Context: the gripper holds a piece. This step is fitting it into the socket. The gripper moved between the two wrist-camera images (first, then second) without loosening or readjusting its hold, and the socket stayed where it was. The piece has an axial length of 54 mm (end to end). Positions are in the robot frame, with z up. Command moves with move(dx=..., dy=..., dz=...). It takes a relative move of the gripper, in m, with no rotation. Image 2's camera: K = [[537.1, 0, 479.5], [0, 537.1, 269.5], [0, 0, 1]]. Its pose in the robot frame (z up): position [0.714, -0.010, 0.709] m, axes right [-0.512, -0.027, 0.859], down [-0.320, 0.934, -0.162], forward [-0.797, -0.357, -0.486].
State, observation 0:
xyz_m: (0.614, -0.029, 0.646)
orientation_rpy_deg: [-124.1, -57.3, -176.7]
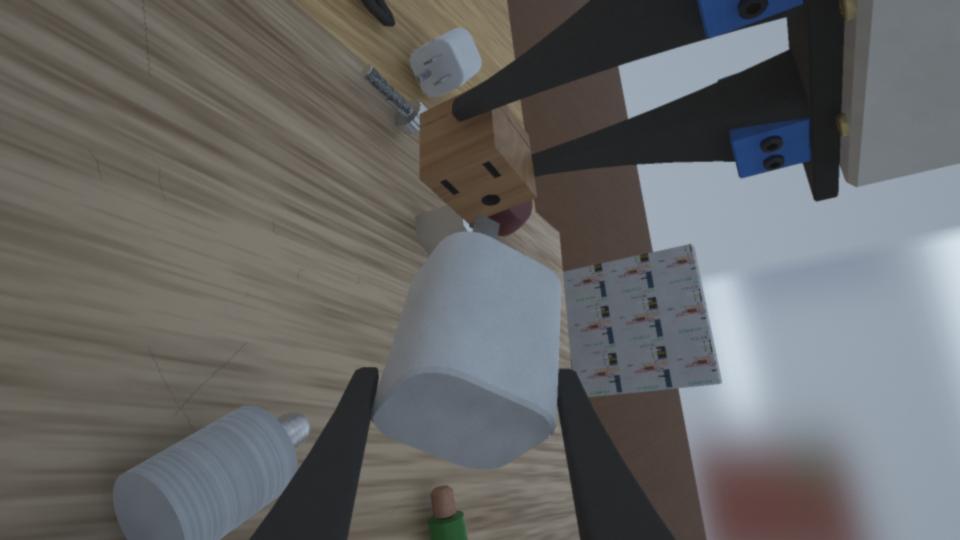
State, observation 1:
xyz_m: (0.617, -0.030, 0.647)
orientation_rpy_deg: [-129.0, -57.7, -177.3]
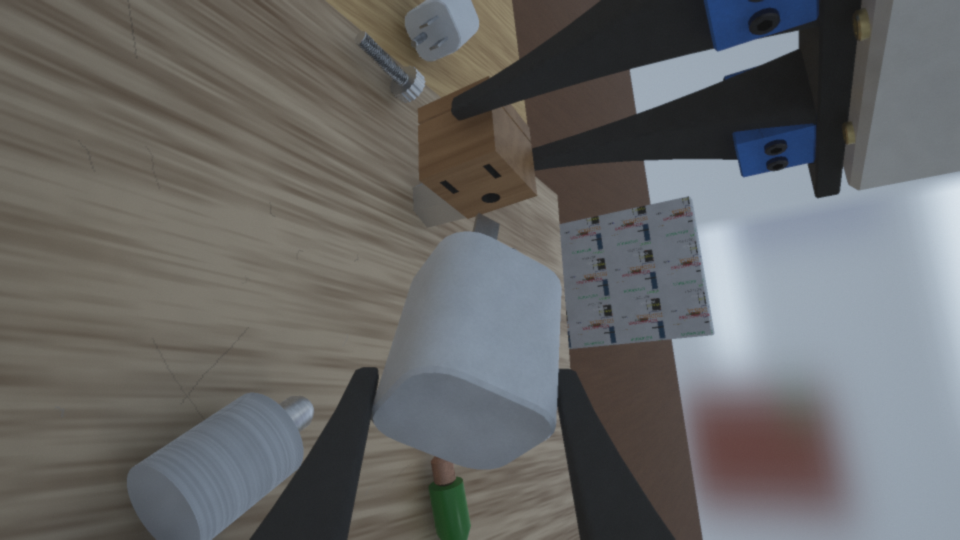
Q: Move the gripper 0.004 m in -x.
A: move(dx=-0.004, dy=0.000, dz=0.000)
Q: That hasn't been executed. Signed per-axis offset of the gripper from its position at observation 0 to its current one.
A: (0.003, -0.001, 0.001)
